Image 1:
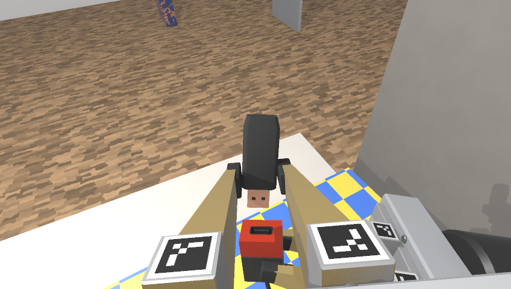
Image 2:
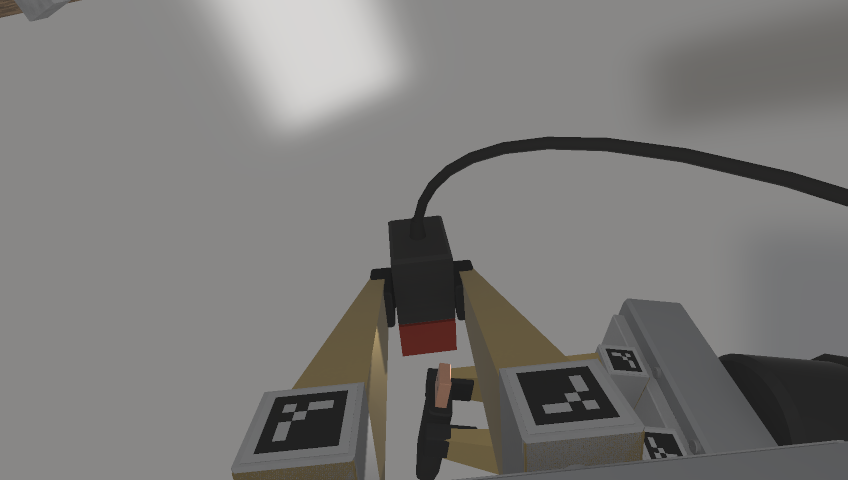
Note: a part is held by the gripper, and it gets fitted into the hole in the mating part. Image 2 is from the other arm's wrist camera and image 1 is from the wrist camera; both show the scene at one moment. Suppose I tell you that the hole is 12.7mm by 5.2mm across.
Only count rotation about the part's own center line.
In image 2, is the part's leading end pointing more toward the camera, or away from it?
toward
